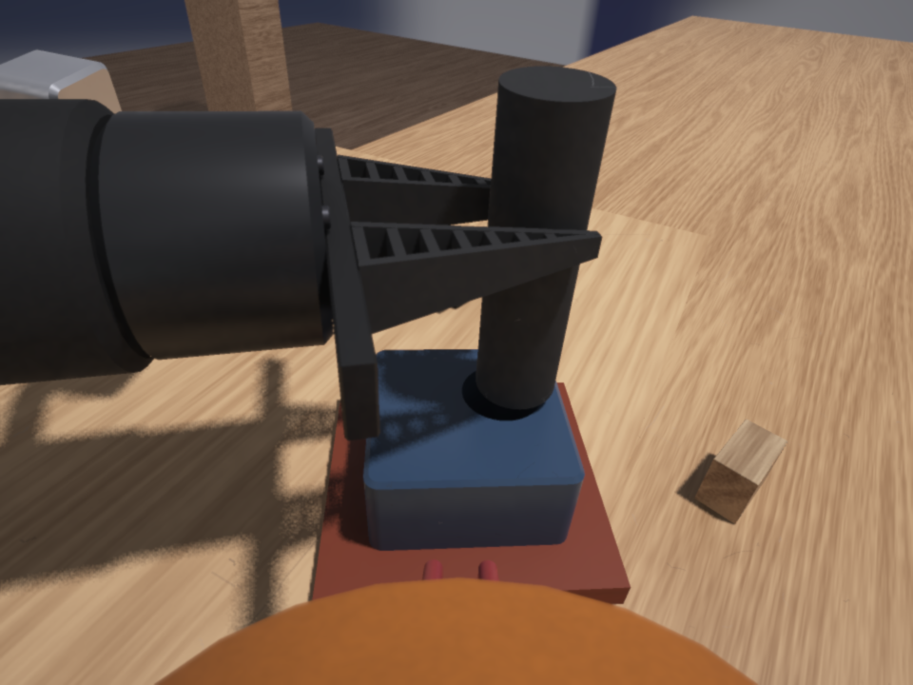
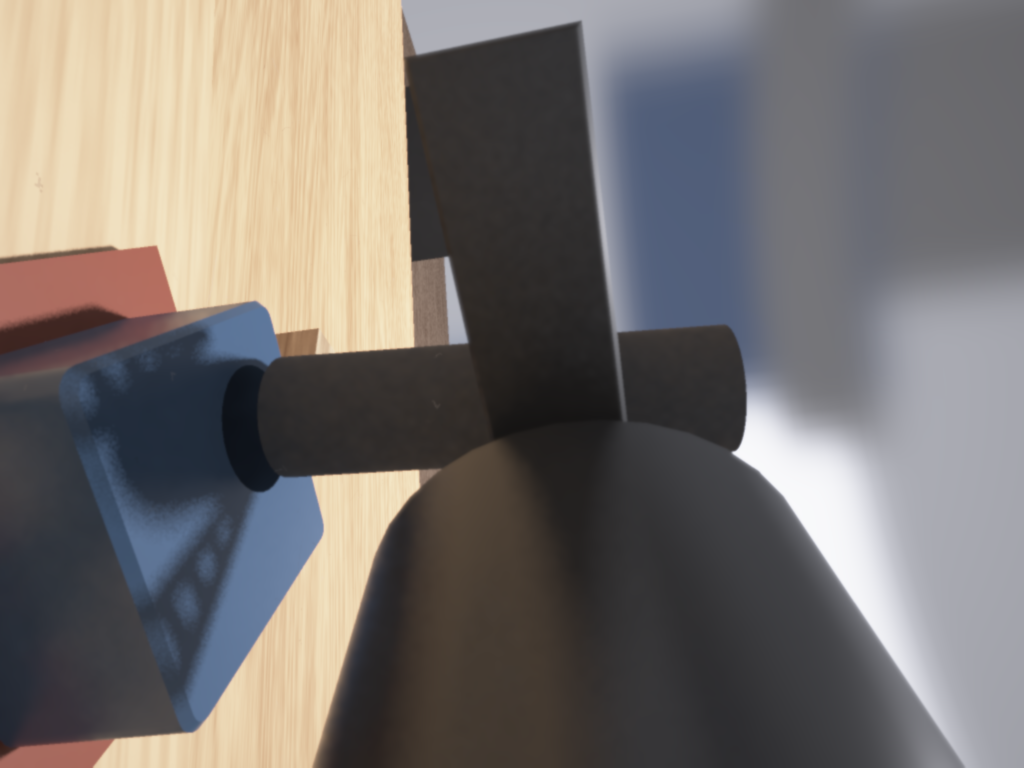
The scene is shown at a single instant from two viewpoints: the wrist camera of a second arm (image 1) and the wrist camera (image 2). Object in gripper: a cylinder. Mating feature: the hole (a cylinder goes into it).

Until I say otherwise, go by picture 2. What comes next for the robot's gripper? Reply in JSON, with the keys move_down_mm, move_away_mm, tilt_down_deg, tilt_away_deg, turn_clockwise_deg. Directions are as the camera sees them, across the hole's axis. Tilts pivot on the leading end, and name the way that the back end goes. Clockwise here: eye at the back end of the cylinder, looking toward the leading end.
{"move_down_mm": 1.6, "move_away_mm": -3.8, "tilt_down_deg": -3, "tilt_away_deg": 0, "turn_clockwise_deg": 0}
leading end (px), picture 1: (514, 380)
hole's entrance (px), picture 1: (501, 392)
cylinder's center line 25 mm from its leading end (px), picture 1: (523, 323)
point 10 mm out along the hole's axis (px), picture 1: (504, 370)
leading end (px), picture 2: (287, 416)
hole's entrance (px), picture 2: (257, 428)
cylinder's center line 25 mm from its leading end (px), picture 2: (397, 409)
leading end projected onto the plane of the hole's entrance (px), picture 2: (265, 419)
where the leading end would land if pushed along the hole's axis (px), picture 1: (513, 391)
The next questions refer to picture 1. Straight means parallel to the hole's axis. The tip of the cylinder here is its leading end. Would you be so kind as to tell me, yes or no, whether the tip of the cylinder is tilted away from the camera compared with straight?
Yes
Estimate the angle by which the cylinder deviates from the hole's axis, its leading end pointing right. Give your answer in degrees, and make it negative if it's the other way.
+0.1
